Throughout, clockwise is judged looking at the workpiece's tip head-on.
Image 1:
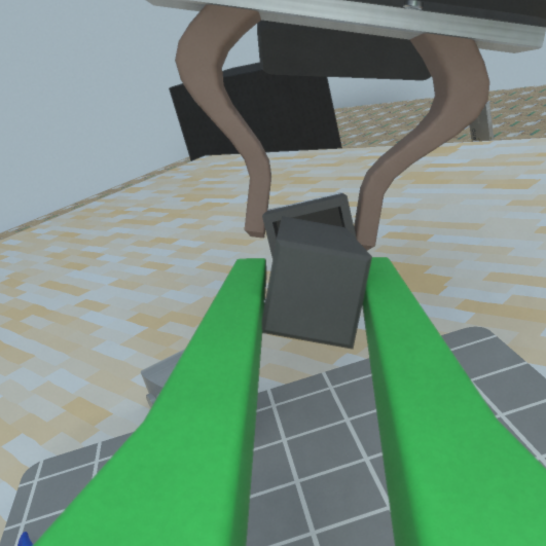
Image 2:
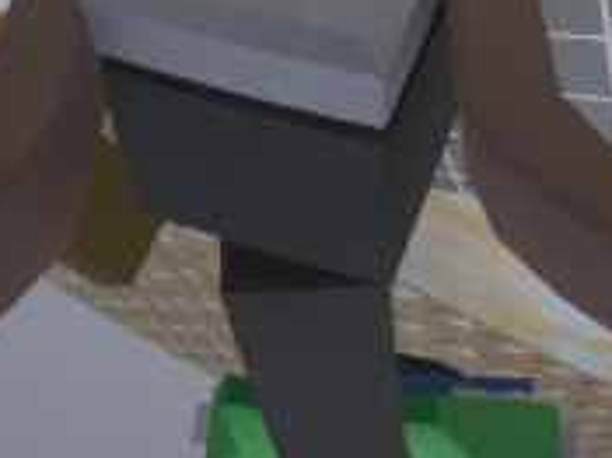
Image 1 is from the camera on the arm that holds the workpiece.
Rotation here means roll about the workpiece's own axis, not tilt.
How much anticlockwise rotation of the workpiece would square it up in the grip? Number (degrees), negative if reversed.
-11
